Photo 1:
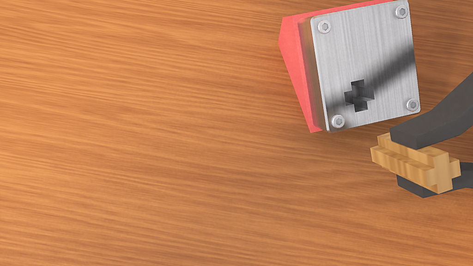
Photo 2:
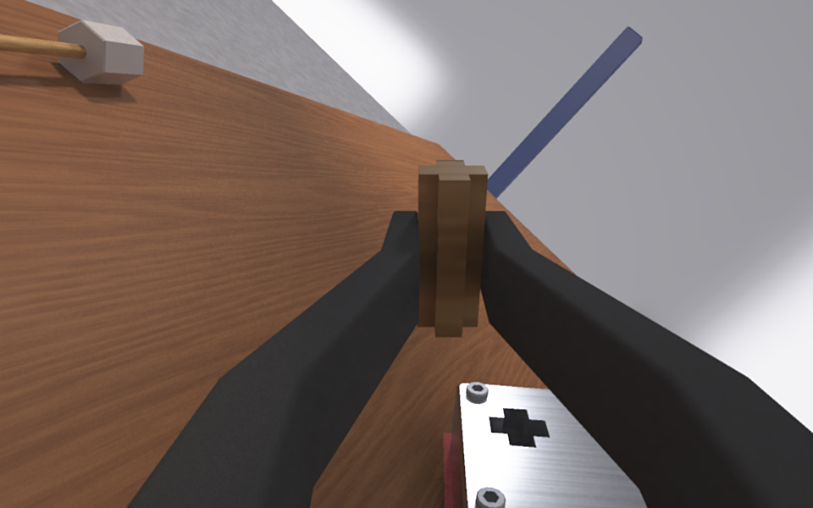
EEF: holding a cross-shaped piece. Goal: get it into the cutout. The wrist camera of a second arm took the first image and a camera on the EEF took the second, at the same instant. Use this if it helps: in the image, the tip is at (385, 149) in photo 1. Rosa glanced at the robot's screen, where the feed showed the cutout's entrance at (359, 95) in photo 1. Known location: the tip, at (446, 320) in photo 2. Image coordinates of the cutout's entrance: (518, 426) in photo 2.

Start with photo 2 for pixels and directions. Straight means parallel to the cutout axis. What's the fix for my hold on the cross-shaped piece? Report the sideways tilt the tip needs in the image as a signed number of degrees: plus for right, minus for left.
-2.0°
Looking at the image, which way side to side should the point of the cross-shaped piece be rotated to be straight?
Left
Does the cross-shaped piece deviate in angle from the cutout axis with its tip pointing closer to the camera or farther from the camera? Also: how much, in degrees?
5.1° farther
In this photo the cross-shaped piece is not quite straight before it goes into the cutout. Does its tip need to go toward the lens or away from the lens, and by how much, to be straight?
Toward the lens, 5.1°
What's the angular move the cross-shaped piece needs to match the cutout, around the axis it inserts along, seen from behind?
3.0 degrees clockwise
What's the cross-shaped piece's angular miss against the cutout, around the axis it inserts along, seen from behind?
3.0 degrees counterclockwise
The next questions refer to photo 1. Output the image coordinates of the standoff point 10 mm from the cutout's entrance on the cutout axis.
(368, 98)
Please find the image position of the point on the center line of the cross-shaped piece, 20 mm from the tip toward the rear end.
(414, 161)
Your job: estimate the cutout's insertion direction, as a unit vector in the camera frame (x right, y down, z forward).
[-0.19, -0.16, 0.97]
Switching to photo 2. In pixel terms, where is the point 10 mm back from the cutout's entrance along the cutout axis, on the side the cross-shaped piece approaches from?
(523, 393)
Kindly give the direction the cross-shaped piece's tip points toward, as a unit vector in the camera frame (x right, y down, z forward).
[0.00, 0.90, 0.44]
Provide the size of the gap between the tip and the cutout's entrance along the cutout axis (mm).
27.2
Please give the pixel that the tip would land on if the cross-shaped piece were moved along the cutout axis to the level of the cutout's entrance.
(438, 412)
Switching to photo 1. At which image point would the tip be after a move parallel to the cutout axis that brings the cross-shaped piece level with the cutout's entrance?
(359, 138)
